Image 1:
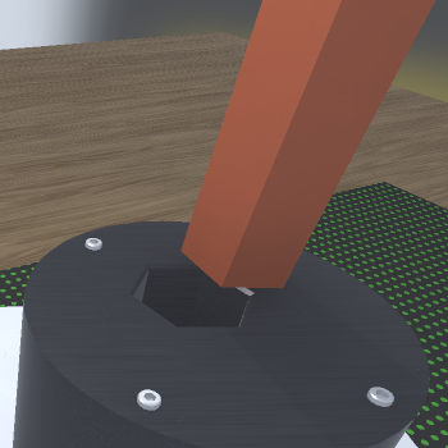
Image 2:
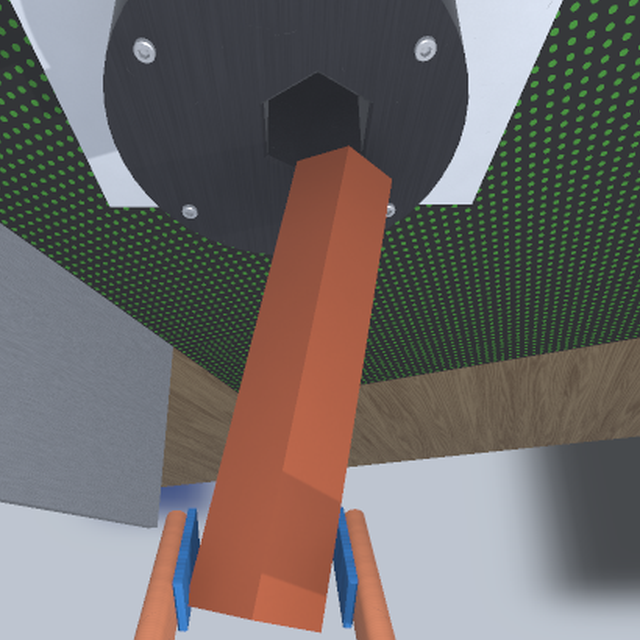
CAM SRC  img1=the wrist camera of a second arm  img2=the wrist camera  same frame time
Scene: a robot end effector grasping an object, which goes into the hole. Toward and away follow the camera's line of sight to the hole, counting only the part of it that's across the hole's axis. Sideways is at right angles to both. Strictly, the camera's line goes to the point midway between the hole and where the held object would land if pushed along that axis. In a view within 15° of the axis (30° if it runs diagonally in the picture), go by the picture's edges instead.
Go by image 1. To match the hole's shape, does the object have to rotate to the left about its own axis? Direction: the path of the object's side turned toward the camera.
No
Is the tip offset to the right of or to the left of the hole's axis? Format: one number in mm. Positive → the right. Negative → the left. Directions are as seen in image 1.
9
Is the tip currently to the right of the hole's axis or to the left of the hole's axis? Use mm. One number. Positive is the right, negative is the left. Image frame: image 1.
9
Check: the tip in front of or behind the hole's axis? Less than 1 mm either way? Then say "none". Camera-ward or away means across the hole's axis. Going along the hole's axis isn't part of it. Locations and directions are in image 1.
Behind
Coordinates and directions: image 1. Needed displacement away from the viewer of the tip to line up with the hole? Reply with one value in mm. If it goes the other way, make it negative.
-14
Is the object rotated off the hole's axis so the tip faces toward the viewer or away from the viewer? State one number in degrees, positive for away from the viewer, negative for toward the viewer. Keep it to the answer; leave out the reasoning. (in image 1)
10.6
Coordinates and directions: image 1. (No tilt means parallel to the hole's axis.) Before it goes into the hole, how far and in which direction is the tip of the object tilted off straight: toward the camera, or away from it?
10.6° away from the camera
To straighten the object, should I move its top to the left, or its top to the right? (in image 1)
Top to the left
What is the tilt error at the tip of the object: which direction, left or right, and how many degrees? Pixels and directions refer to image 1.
Left, 3.5°
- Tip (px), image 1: x=238, y=252
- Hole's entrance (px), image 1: x=192, y=293
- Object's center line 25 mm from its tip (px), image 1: x=271, y=176
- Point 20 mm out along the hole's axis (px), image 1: x=210, y=228
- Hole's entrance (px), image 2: x=315, y=132
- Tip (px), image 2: x=340, y=192
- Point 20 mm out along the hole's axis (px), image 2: x=317, y=186
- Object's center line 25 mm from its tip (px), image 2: x=327, y=256
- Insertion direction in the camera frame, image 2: [-0.01, -0.94, 0.33]
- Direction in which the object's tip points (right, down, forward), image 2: [0.18, -0.92, 0.35]
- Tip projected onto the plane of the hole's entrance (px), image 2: x=339, y=171
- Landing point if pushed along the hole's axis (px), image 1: x=230, y=277
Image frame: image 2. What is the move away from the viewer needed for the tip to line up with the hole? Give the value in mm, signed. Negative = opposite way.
-15
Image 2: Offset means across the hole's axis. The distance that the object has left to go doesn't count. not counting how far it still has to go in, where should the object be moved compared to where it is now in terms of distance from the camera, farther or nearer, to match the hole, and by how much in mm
nearer, 15 mm
